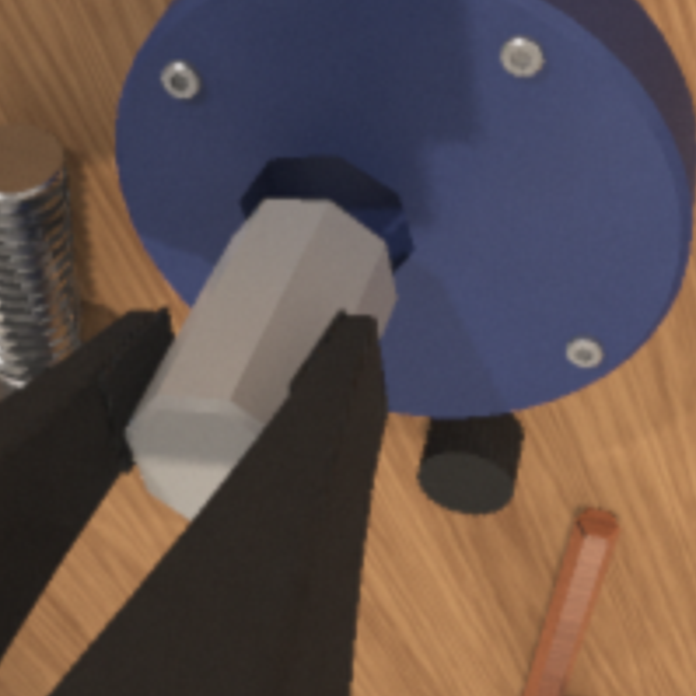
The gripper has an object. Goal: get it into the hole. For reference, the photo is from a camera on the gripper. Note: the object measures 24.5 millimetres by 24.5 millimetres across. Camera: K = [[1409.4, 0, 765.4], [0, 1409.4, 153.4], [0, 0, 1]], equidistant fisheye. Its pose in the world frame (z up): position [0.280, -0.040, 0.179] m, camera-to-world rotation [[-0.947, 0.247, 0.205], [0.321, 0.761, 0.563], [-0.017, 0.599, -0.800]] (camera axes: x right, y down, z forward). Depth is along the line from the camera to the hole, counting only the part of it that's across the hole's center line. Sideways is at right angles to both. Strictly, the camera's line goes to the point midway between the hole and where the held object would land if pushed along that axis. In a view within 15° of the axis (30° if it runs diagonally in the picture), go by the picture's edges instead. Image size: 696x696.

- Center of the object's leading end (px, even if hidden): [316, 263]
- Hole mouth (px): [326, 225]
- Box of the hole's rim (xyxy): [241, 155, 412, 290]
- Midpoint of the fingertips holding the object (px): [260, 355]
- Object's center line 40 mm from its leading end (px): [226, 450]
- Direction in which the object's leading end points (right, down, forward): [0.05, -0.54, 0.84]
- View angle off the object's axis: 42°
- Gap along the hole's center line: 8.8 mm
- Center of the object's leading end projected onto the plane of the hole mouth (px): [331, 225]
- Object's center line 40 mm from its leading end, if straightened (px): [241, 466]
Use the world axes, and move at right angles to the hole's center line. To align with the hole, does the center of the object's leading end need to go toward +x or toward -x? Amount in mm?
+x, 0.8 mm
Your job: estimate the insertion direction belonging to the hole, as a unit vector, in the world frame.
[0.00, 0.00, -1.00]
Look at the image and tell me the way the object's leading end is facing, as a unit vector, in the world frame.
[-0.01, 0.08, -1.00]
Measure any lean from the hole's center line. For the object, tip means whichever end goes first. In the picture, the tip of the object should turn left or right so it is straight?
left
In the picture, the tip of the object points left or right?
right
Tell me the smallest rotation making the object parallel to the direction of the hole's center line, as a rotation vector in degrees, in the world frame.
[-4, -1, 0]
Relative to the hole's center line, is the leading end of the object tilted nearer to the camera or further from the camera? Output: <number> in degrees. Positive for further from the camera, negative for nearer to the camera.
3
